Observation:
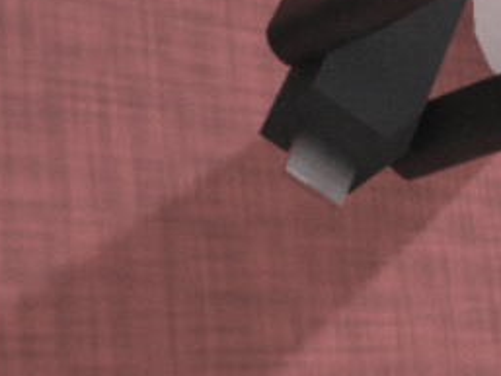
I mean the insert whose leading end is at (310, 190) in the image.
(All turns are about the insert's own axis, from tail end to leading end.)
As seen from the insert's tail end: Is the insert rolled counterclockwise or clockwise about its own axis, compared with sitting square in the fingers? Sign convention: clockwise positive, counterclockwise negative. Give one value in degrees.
14
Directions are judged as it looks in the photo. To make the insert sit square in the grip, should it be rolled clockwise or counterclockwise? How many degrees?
14° clockwise
